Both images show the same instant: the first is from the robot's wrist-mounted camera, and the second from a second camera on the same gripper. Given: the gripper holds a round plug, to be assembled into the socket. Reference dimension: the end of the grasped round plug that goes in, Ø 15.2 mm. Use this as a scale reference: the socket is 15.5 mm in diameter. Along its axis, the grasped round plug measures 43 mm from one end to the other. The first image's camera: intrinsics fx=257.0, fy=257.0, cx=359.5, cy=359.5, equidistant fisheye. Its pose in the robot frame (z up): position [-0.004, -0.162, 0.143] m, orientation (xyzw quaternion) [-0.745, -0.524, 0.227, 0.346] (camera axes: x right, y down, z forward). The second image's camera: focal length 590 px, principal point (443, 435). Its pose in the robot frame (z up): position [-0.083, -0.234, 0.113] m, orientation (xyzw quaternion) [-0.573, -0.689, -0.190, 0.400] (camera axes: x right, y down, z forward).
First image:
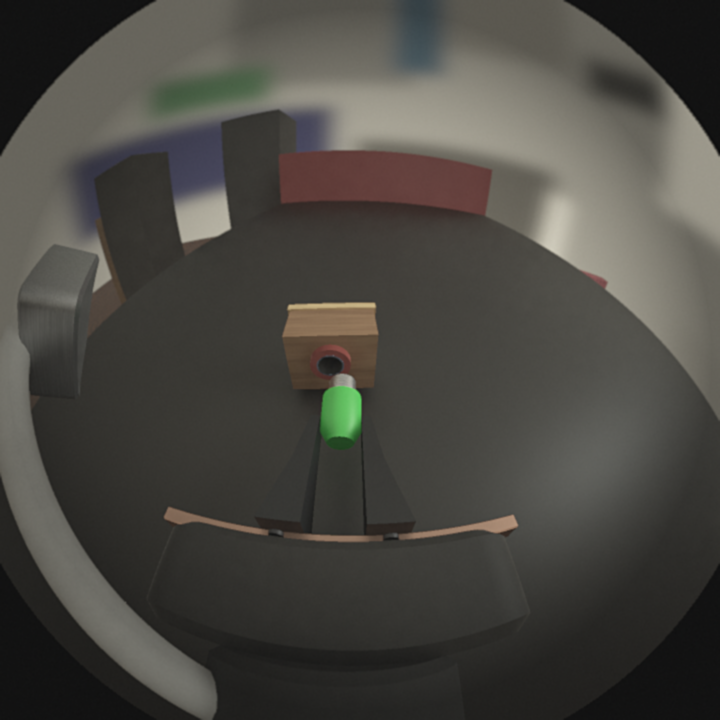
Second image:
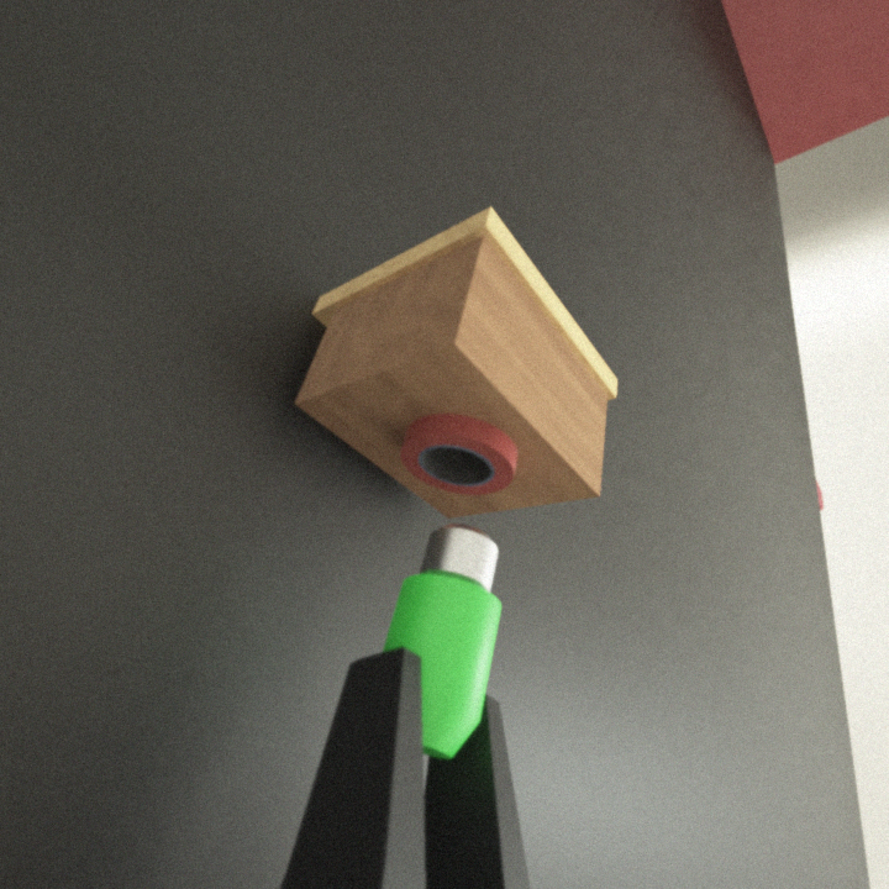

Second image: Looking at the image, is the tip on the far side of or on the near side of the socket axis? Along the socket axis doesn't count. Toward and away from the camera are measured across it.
Far side

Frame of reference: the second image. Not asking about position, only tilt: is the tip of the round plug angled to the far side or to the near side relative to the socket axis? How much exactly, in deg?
Far side, 2°

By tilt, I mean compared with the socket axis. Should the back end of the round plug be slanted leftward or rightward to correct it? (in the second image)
It should be slanted rightward.

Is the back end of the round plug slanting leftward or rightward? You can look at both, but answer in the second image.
It slants leftward.

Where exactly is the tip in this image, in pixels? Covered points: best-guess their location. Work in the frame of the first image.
(342, 380)

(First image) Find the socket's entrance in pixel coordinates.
(330, 365)

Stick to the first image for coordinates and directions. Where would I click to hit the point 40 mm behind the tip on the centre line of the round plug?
(340, 439)

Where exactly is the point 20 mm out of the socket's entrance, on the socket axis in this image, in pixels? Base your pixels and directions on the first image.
(329, 389)

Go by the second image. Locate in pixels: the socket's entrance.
(456, 466)

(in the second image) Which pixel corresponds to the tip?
(465, 535)

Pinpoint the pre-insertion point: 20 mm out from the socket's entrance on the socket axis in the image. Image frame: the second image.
(437, 549)

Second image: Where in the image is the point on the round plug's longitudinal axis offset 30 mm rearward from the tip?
(431, 675)

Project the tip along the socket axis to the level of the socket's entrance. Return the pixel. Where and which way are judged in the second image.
(476, 483)

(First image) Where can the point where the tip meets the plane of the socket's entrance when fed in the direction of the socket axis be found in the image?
(342, 365)
